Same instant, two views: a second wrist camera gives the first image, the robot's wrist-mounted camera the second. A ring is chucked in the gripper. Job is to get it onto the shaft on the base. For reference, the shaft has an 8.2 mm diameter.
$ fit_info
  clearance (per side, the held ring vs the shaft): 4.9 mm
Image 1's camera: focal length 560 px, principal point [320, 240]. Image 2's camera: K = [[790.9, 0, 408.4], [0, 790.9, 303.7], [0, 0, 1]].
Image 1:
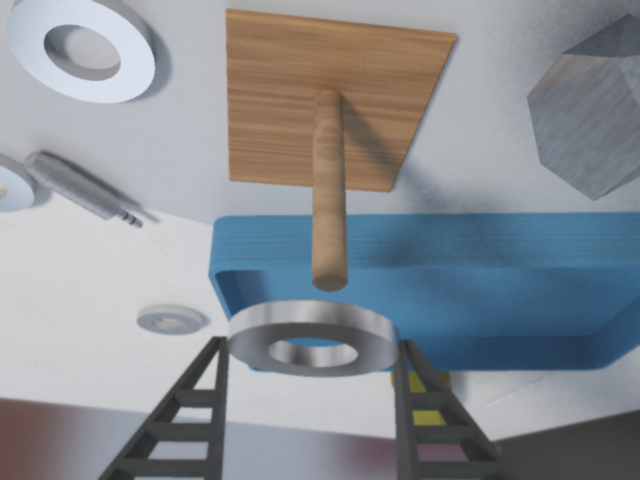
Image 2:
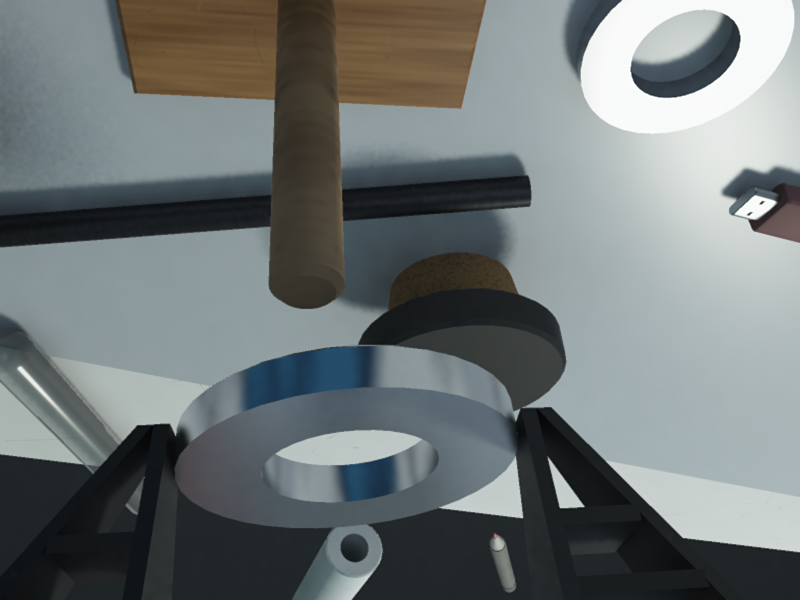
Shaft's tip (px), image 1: [330, 286]
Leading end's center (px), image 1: [313, 332]
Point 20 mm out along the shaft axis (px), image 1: [330, 374]
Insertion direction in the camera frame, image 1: [0.00, -0.87, 0.49]
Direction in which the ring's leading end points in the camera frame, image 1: [0.05, -0.87, 0.49]
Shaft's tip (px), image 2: [307, 292]
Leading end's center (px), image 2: [347, 430]
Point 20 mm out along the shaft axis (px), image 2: [307, 469]
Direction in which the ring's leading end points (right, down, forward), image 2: [-0.12, -0.82, 0.56]
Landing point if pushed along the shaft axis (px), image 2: [344, 323]
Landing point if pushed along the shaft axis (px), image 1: [314, 273]
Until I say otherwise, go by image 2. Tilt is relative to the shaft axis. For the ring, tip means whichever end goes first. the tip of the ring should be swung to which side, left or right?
right
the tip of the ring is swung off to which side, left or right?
left
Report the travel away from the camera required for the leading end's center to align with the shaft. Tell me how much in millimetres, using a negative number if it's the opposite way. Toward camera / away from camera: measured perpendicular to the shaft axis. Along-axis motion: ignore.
-6.2
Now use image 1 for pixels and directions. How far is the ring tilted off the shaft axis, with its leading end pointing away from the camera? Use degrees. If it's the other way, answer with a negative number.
0
